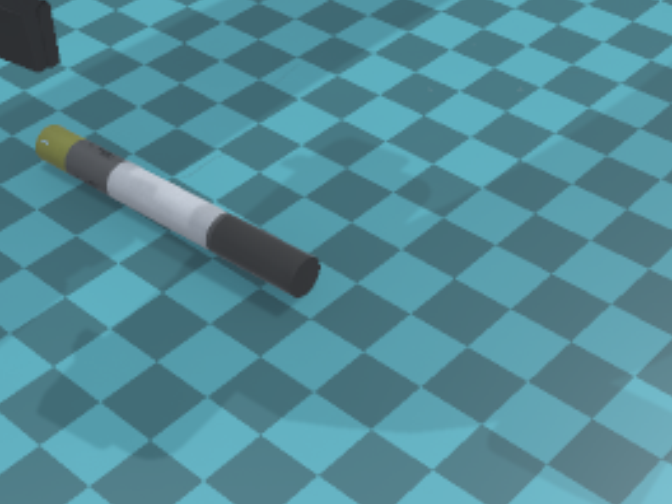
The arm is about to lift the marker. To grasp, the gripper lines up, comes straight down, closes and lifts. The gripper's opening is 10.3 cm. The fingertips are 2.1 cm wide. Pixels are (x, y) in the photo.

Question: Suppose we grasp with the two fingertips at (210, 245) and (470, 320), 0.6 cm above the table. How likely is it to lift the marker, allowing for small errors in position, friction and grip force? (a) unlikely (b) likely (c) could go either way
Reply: a
